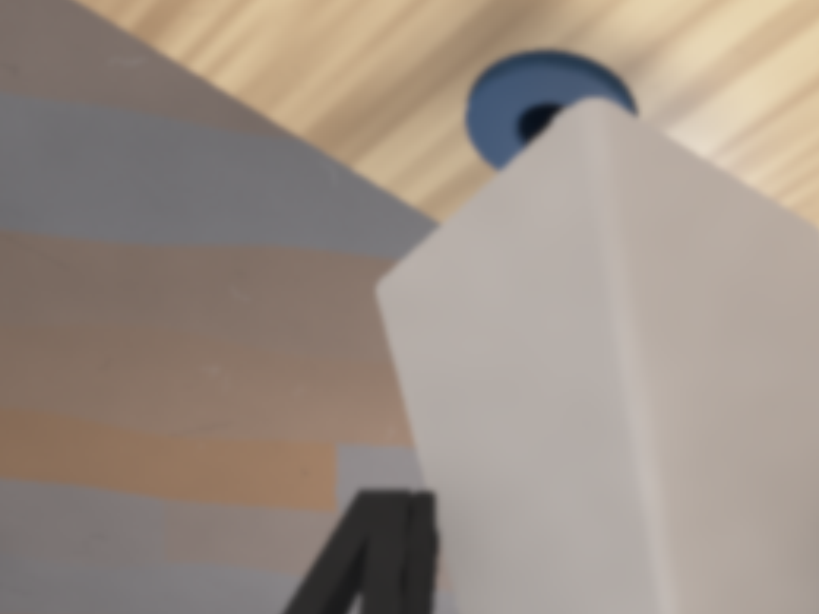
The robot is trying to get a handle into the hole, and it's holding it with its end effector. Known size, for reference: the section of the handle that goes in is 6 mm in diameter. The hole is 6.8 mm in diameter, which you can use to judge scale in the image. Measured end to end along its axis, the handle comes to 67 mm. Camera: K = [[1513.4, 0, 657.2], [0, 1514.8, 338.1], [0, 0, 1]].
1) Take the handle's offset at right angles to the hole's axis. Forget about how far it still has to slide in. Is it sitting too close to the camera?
Yes
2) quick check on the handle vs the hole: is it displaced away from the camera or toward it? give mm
toward the camera, 1.9 mm
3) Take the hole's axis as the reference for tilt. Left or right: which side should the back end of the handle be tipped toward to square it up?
Left
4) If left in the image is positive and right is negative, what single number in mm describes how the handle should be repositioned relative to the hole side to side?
+2.9 mm
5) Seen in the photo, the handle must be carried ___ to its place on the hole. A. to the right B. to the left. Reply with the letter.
B
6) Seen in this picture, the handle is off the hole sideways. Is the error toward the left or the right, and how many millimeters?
Toward the right, 2.9 mm
